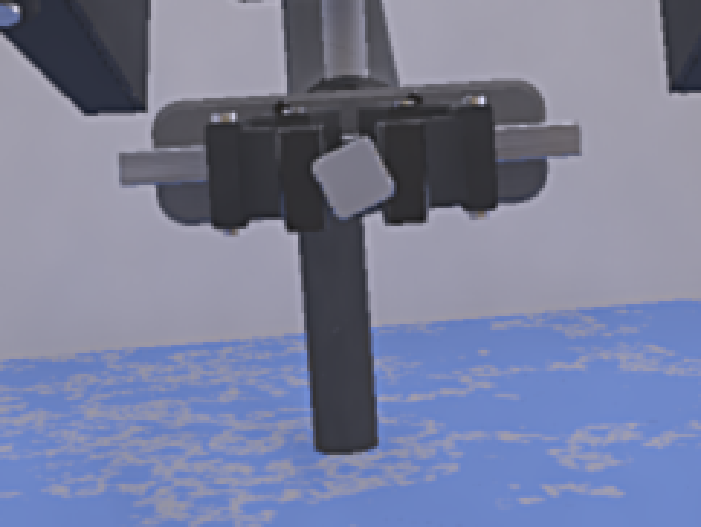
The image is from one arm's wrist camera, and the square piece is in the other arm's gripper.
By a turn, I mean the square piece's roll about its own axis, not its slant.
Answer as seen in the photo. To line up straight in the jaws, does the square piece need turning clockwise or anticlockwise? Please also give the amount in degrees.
Clockwise, 23 deg
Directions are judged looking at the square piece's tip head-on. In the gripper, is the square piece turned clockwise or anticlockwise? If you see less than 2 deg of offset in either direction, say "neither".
Anticlockwise
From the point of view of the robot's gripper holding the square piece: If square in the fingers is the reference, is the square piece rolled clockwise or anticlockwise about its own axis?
Clockwise
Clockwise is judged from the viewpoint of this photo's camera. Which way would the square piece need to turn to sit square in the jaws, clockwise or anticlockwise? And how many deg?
Clockwise, 23 deg
